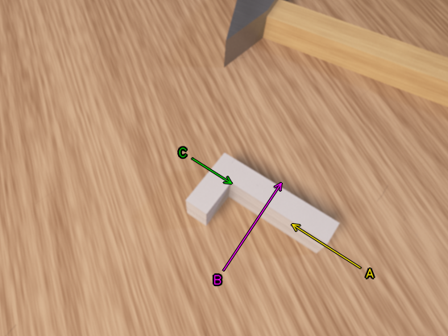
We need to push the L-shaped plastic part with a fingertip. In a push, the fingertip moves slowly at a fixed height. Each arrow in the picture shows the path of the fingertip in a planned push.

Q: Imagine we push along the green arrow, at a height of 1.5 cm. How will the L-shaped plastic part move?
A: It slides along with almost no turn.
